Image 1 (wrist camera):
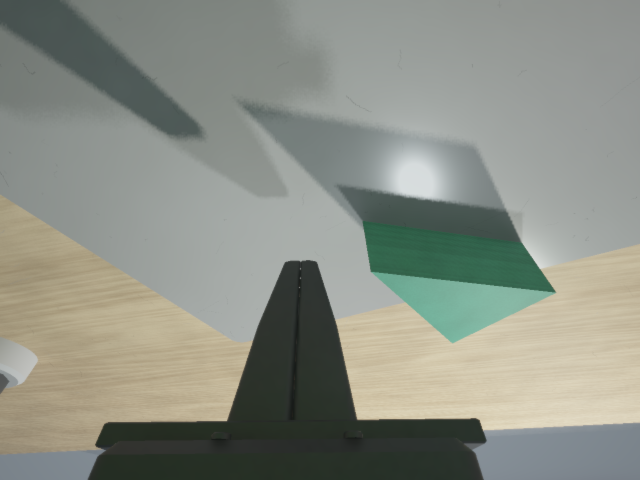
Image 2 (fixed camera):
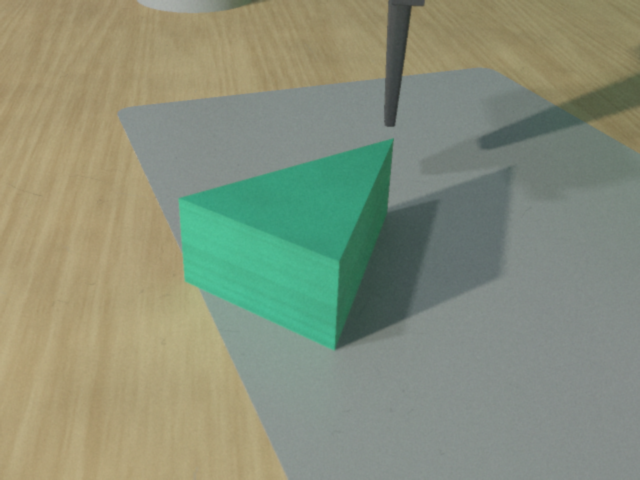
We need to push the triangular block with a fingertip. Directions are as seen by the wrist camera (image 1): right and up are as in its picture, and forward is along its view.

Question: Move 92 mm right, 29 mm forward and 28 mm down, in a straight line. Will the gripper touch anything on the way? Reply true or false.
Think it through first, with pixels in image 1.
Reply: Path of the gripper's tip: (301, 262) to (469, 308)
Height above the table: 27 mm to 27 mm
After 37 mm, a finger hits the triangular block at (392, 290).
Answer: true
